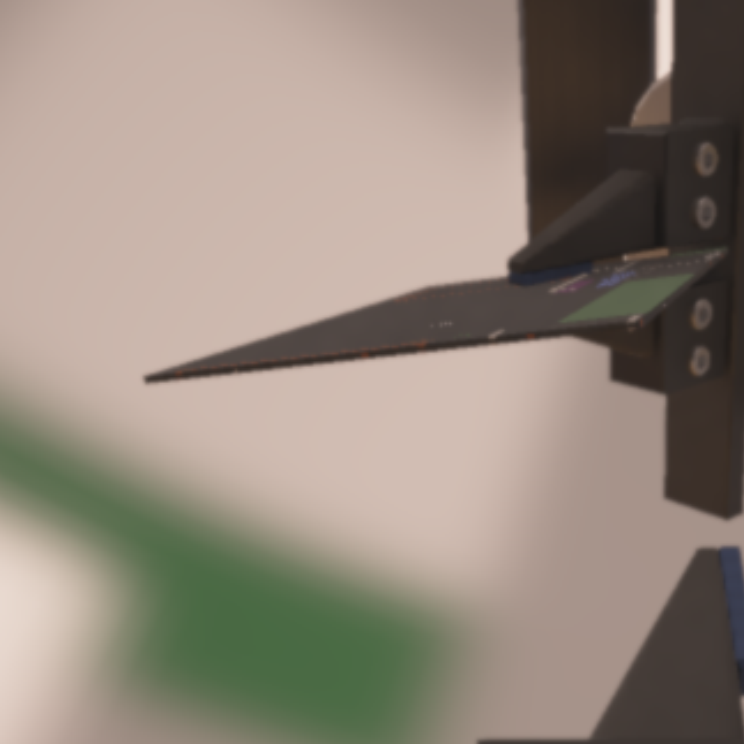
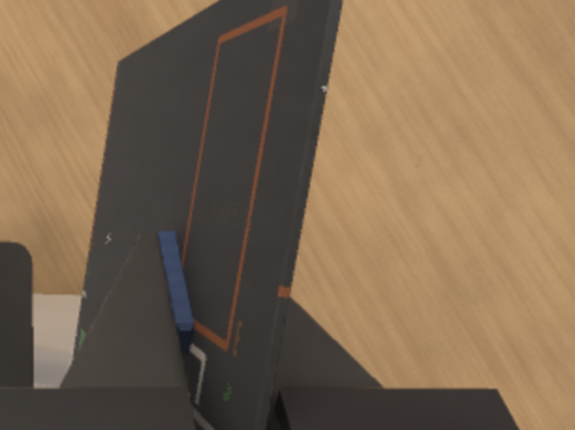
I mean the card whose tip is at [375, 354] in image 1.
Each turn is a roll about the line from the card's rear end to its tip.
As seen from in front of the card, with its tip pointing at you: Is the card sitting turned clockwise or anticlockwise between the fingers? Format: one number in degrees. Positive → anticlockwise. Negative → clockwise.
8
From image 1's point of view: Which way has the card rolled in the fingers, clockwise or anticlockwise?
anticlockwise
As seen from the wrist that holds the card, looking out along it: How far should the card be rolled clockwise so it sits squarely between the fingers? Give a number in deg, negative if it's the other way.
-8
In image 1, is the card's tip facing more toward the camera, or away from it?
toward
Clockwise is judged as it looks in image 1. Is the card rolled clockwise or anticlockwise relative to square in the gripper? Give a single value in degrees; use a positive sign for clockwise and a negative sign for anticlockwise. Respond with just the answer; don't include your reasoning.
-8
